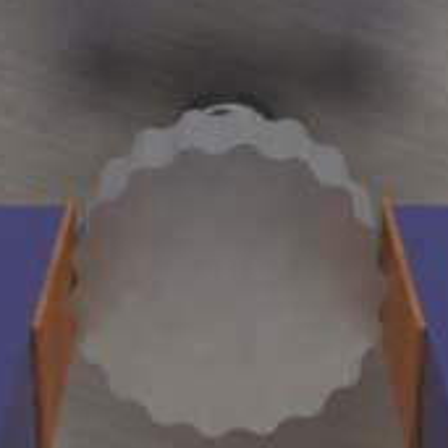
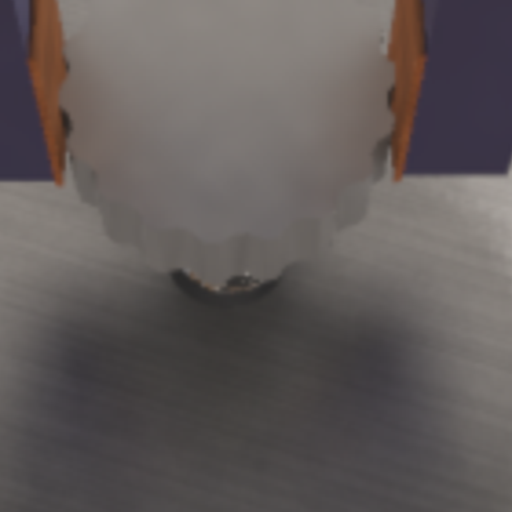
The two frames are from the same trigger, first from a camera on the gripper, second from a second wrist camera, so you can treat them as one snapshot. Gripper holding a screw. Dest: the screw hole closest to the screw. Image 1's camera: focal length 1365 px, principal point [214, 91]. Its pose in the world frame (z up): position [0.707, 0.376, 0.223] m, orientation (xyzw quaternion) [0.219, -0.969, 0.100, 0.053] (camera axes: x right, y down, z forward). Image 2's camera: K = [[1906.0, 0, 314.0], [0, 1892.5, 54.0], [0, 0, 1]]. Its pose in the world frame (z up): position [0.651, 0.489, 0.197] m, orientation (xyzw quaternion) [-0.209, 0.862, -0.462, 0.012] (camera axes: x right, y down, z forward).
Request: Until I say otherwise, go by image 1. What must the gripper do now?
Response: It's lined up and straight, so push it straight in.
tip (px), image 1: [228, 150]
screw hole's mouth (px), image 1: [225, 142]
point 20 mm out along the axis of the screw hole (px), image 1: [225, 209]
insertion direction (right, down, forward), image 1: [0.01, -0.31, 0.95]
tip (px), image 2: [229, 240]
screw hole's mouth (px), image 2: [226, 248]
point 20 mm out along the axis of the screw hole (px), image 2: [225, 174]
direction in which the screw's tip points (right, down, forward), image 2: [-0.04, 0.44, 0.90]
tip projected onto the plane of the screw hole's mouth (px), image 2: [229, 248]
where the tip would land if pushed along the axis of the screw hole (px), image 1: [228, 143]
